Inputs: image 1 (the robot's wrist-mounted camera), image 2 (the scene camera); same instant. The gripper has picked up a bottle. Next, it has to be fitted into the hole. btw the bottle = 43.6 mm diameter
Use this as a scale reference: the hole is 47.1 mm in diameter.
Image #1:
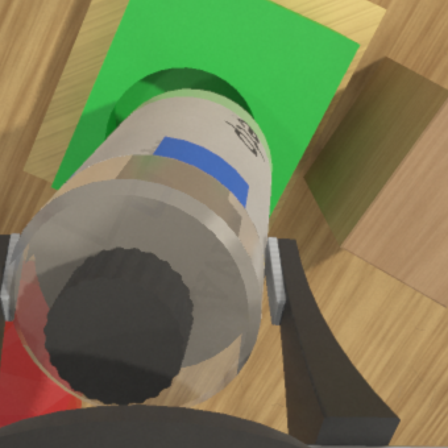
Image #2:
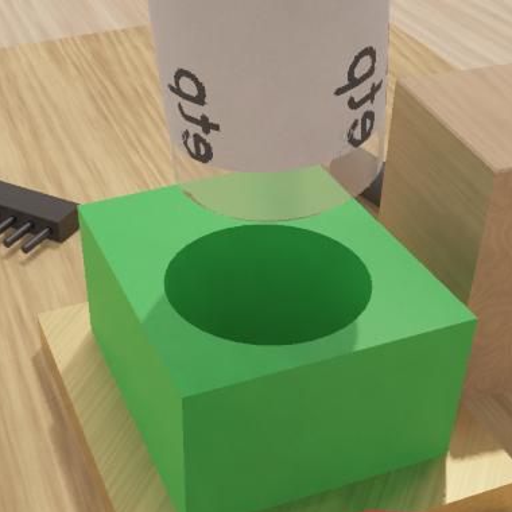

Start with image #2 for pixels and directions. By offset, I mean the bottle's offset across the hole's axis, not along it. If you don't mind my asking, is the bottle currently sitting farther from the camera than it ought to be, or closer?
farther
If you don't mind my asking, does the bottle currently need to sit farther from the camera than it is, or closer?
closer
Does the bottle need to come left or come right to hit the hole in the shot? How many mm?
Left, 1.2 mm
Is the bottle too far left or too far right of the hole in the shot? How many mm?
Right, 1.2 mm
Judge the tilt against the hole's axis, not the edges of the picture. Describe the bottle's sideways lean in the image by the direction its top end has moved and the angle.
Left, 5°
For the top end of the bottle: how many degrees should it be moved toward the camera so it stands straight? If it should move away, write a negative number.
-6°
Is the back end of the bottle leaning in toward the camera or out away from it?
toward
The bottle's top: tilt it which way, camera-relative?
Away from the camera.
